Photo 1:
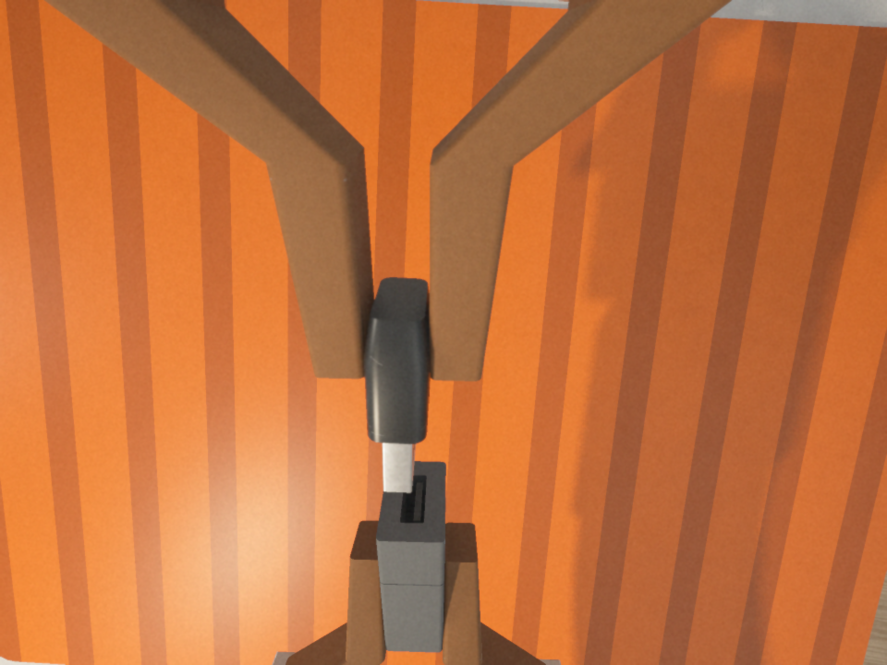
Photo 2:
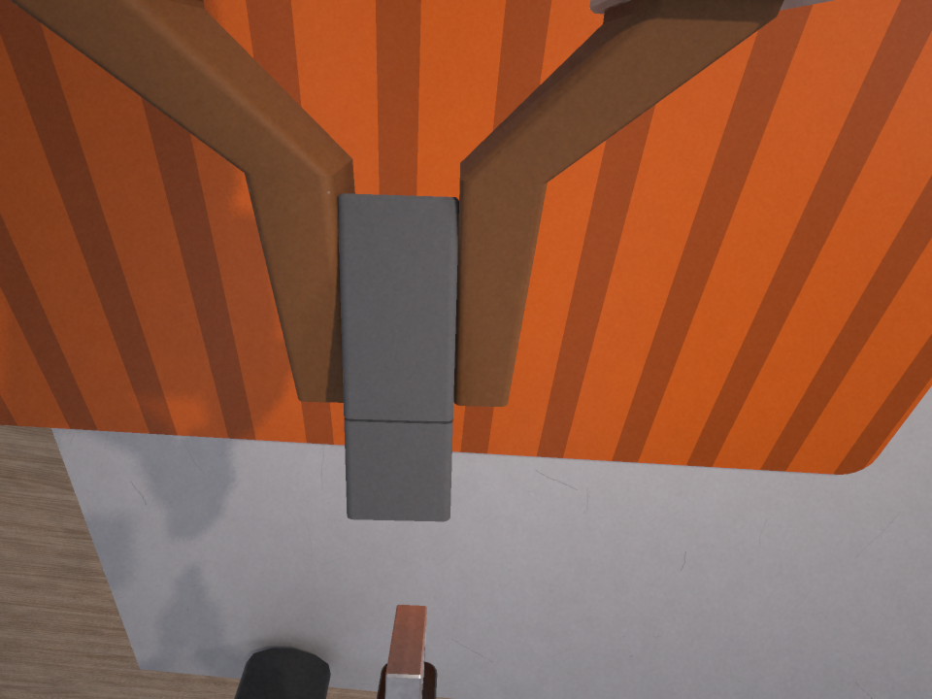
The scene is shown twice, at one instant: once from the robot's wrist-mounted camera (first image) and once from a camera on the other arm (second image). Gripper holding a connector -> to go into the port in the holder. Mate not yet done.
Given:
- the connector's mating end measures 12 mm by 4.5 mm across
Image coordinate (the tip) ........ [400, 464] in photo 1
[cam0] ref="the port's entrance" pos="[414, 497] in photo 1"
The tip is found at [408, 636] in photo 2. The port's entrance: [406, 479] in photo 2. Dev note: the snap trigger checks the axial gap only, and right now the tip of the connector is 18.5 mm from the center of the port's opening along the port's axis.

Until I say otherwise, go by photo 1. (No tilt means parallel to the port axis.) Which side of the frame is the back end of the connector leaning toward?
Right
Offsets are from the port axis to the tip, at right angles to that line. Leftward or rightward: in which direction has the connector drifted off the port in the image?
Leftward
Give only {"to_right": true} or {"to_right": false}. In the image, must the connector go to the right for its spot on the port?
{"to_right": true}
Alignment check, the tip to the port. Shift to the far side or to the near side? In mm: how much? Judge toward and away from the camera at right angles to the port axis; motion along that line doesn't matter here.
Far side, 9 mm
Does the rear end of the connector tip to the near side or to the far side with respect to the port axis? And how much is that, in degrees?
Near side, 0.4°
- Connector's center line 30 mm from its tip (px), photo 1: [401, 306]
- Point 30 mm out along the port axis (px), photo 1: [411, 377]
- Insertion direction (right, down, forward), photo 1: [-0.01, 0.87, 0.50]
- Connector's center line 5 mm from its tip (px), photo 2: [407, 666]
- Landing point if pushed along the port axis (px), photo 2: [408, 515]
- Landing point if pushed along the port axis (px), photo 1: [403, 536]
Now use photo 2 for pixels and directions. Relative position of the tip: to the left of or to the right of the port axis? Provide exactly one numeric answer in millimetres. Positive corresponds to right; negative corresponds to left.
0
